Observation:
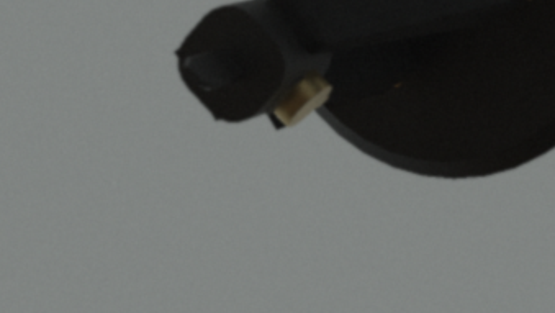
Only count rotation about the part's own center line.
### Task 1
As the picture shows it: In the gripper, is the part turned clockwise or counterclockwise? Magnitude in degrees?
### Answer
counterclockwise, 13°

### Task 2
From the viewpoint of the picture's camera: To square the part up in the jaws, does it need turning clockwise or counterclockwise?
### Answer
clockwise
